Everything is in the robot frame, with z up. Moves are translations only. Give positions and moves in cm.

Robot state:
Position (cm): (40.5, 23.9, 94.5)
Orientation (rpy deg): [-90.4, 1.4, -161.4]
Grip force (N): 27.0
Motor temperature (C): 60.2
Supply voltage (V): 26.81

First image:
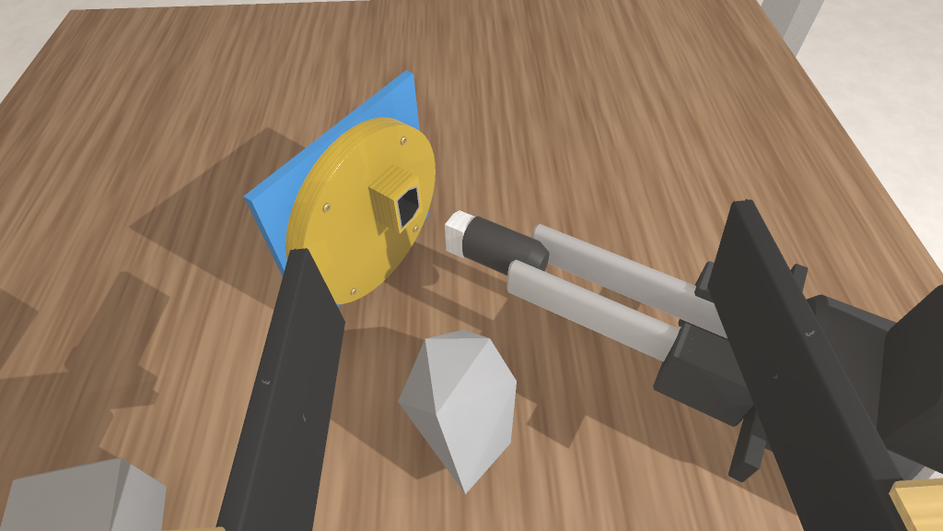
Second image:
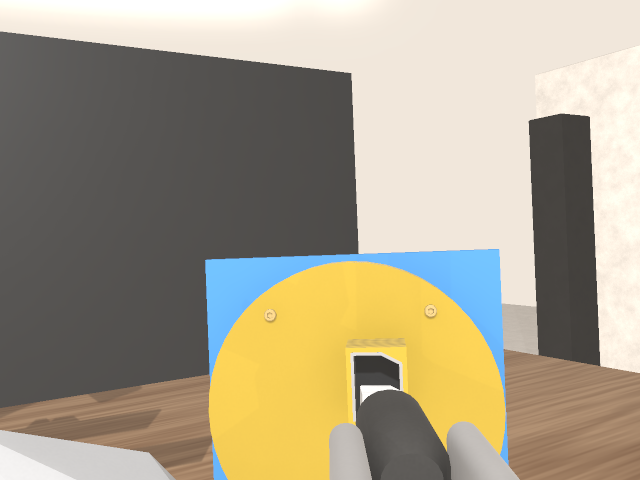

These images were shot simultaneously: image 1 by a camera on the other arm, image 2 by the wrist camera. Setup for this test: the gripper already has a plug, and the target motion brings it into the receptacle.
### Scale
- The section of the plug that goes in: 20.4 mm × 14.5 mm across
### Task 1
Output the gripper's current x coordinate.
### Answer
40.5
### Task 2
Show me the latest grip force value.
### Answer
27.0 N
